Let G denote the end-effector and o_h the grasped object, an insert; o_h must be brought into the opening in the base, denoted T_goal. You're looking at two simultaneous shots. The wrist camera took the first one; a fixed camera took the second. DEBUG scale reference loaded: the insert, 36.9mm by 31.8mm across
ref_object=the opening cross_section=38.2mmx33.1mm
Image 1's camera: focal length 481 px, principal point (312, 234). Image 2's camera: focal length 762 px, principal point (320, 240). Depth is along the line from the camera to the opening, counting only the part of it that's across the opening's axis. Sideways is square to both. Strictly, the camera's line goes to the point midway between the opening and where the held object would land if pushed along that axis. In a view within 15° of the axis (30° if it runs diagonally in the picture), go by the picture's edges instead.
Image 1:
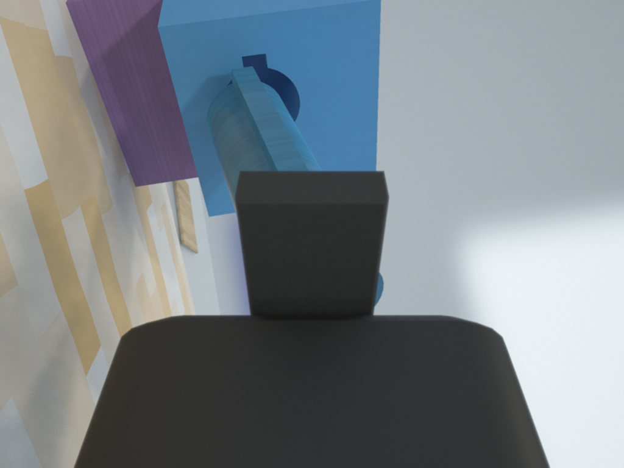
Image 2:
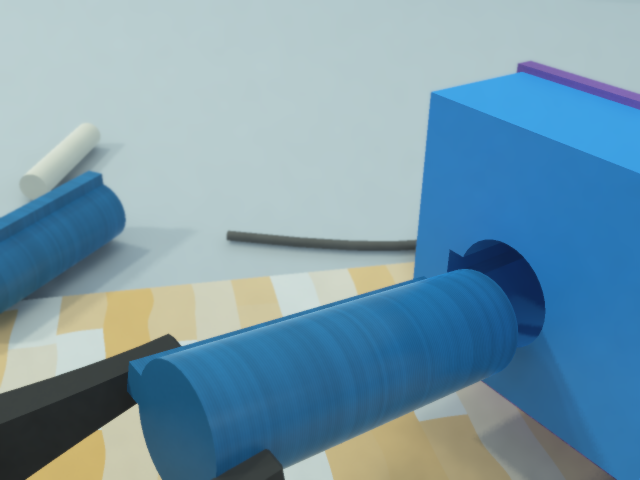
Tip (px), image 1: (246, 117)
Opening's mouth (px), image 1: (261, 106)
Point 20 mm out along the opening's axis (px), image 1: (266, 129)
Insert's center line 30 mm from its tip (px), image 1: (264, 159)
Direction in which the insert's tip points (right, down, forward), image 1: [-0.32, -0.67, 0.67]
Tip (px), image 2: (472, 322)
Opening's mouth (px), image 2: (499, 293)
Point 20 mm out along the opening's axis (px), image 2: (450, 315)
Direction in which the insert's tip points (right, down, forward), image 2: [0.76, -0.17, 0.63]
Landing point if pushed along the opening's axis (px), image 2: (494, 312)
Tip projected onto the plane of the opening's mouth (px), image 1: (244, 106)
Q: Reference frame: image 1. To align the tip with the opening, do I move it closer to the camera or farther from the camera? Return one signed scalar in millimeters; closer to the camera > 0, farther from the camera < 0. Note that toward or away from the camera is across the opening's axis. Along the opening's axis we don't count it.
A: -0.8
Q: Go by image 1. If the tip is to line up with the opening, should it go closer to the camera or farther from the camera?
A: Farther
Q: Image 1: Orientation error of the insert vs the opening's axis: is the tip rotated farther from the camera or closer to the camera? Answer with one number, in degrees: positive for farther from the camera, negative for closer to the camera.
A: -4.4
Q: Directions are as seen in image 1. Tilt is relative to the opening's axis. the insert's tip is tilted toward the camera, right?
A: yes
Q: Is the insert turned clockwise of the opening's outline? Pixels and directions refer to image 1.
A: Yes.
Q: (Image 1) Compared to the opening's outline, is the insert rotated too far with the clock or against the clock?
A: with
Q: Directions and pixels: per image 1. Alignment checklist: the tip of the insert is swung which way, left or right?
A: left
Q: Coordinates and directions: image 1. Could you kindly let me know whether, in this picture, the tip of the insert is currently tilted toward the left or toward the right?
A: The tip is tilted toward the left.
